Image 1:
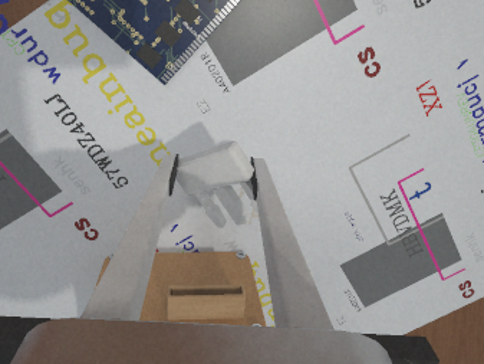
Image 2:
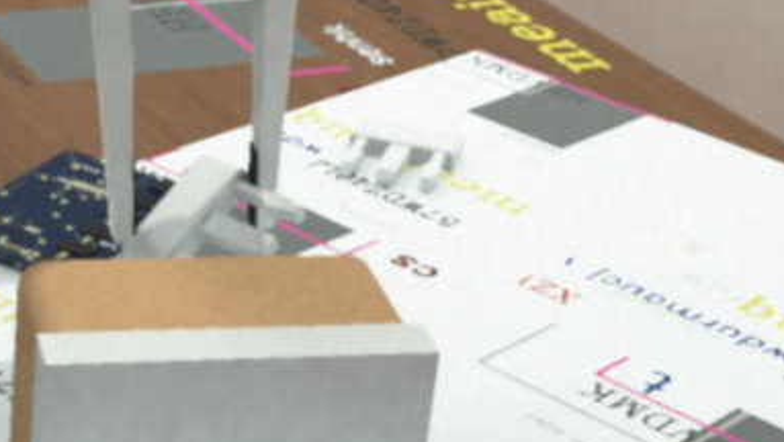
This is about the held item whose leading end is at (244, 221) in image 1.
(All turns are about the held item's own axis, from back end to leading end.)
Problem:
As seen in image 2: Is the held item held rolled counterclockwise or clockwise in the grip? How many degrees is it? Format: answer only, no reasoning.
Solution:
counterclockwise, 29°
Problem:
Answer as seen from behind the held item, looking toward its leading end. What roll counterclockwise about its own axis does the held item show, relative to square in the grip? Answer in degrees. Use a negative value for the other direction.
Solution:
-29
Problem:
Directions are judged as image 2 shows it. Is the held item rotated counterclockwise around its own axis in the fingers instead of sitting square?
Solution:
yes
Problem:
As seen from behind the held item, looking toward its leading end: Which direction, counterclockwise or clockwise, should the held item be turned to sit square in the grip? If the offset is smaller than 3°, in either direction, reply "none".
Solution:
counterclockwise
